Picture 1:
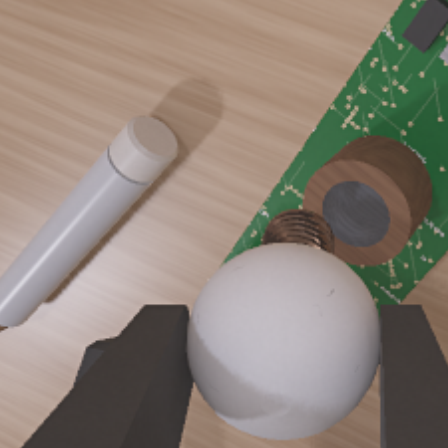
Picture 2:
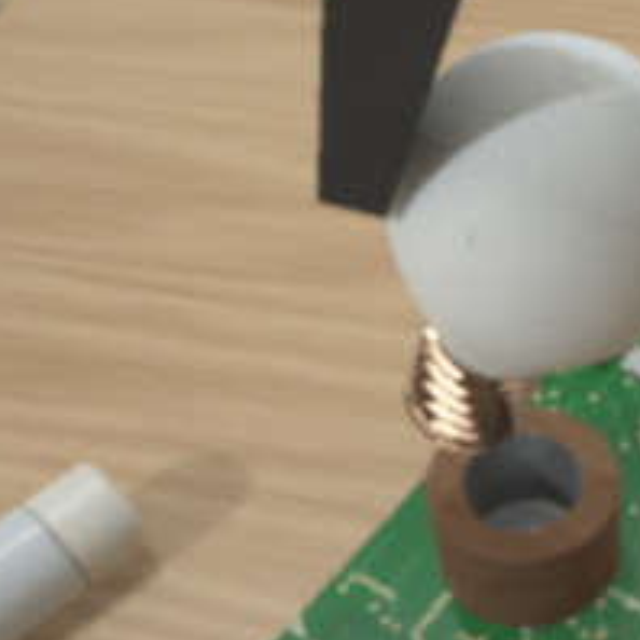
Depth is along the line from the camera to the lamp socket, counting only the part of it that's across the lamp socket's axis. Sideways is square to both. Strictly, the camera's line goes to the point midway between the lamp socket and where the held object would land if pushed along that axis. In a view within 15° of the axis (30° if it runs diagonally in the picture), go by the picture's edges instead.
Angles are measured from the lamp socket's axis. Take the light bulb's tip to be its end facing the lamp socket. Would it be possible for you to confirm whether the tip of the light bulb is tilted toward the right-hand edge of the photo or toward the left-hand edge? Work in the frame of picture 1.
It is tilted toward the left-hand edge.
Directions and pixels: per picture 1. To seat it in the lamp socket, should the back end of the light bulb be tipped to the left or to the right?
left
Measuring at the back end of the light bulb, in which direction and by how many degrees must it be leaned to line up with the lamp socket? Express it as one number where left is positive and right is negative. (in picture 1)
+18°
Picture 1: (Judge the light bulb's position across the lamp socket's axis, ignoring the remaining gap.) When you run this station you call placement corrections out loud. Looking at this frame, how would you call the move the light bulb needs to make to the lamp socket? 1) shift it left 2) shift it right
2
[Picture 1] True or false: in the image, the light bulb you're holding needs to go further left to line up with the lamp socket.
False
